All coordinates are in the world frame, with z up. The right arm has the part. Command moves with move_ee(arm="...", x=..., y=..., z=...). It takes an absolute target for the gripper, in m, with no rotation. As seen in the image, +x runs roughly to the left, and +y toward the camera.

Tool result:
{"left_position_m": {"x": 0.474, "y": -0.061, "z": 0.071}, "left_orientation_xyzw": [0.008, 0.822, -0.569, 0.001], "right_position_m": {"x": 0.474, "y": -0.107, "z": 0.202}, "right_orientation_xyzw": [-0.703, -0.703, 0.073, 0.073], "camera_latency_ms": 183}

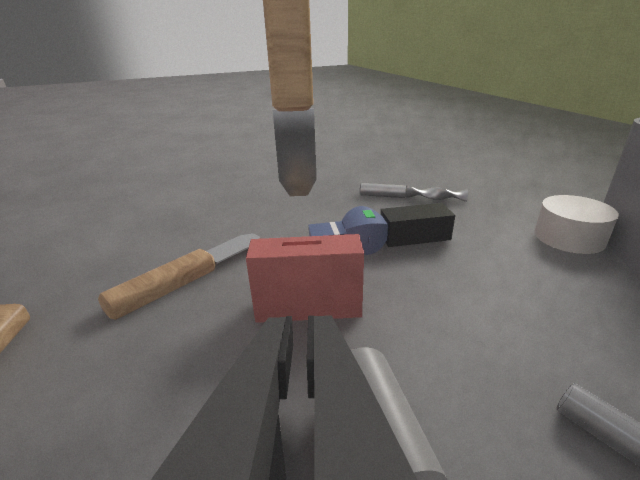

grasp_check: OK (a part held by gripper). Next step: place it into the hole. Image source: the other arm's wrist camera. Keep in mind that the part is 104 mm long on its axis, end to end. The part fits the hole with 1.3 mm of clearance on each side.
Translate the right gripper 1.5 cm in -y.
move_ee(arm="right", x=0.474, y=-0.122, z=0.202)
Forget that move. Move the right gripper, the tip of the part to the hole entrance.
move_ee(arm="right", x=0.474, y=-0.107, z=0.176)
